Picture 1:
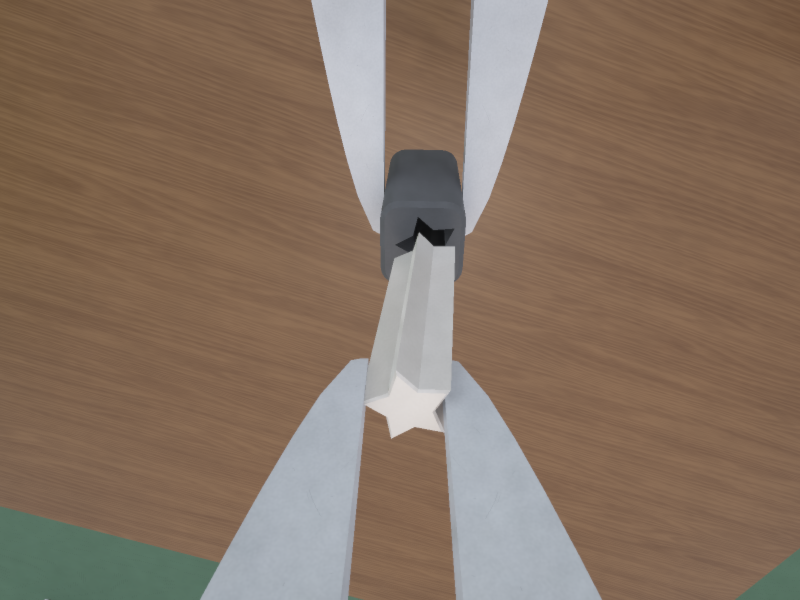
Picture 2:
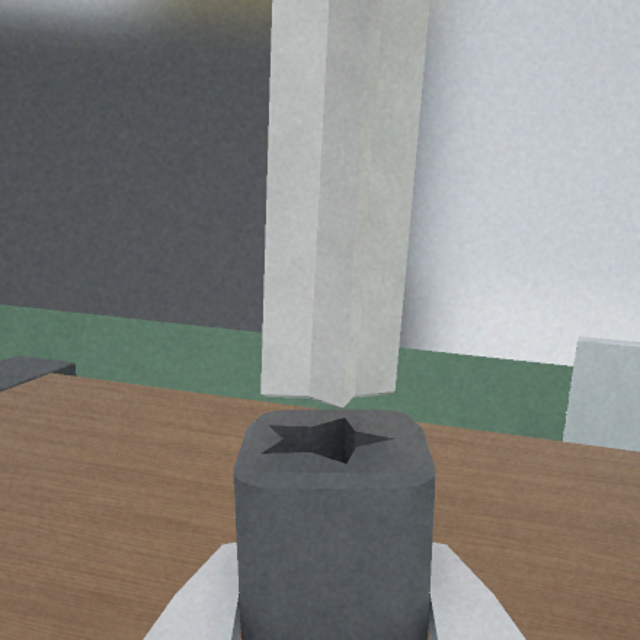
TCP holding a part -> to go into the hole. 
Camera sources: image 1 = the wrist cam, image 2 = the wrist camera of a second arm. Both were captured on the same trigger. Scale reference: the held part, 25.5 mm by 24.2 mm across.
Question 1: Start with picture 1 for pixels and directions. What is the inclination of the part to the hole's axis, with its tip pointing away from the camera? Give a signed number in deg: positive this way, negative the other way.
0.2
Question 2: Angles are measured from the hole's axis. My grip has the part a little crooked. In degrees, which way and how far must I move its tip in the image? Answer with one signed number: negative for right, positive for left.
3.4°
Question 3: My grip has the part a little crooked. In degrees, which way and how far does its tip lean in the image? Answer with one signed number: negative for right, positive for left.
-3.4°
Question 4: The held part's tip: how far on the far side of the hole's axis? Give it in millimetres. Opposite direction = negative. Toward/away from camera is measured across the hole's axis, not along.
2
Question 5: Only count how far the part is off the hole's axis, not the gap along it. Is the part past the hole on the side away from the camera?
Yes
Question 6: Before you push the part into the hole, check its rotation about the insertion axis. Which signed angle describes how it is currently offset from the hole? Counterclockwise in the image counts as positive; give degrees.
-2.9°
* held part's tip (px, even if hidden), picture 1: x=426, y=260
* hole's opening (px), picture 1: x=427, y=245
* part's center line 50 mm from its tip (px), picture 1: x=418, y=330
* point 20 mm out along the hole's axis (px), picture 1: x=427, y=268
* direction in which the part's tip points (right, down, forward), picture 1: [0.10, -0.53, 0.84]
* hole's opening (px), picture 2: x=323, y=438
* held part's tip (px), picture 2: x=323, y=389
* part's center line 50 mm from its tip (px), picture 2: x=340, y=101
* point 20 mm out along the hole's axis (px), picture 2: x=322, y=334
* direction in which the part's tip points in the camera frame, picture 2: [-0.06, 0.94, 0.33]
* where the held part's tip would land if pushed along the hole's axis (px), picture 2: x=323, y=434
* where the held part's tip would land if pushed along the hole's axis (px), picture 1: x=426, y=250
